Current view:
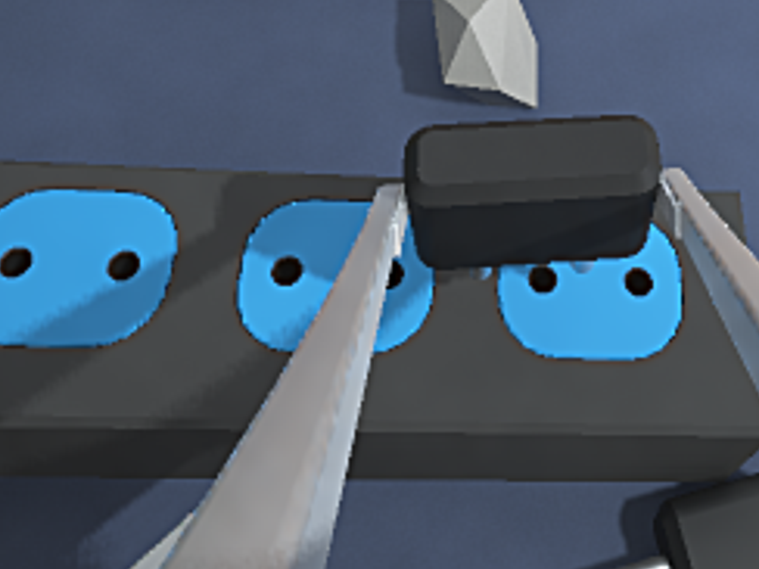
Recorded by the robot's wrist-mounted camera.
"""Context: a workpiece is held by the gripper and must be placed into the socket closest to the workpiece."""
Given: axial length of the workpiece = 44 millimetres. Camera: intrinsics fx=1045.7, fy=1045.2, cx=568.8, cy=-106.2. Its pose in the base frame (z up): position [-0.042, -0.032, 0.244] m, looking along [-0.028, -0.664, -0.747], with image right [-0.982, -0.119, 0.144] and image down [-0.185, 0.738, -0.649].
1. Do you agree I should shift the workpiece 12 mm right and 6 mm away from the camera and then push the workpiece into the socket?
Not yet. Swing the workpiece's upper end 6.3° right, pivoting on its tip. Twist it 3.2° clockwise, as seen from its upper end. Then make that move, and guide it straight in.
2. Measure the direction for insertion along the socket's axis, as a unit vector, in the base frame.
[0.00, 0.00, -1.00]
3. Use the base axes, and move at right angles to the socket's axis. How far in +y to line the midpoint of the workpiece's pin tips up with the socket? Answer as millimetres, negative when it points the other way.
-3
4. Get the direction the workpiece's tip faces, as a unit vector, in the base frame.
[-0.11, 0.00, -0.99]
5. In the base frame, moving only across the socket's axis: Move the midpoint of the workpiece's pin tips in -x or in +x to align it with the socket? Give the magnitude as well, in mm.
-x, 13 mm
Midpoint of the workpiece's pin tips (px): [531, 266]
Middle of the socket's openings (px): [590, 280]
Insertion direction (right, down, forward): [-0.14, 0.65, 0.75]
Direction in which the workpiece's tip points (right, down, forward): [-0.03, 0.67, 0.74]
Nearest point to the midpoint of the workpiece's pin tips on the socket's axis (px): [599, 260]
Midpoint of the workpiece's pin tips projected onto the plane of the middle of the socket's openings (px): [524, 286]
